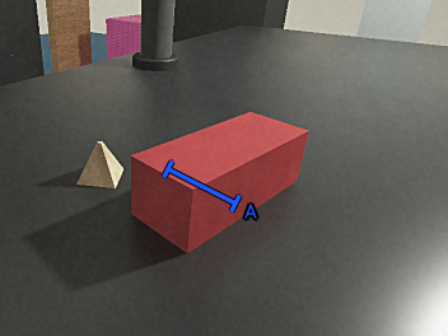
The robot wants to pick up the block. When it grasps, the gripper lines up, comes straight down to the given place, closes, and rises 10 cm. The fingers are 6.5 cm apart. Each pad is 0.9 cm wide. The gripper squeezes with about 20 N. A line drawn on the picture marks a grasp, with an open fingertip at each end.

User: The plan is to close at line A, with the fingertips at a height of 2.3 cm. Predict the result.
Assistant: It's held firmly, and lifts cleanly.
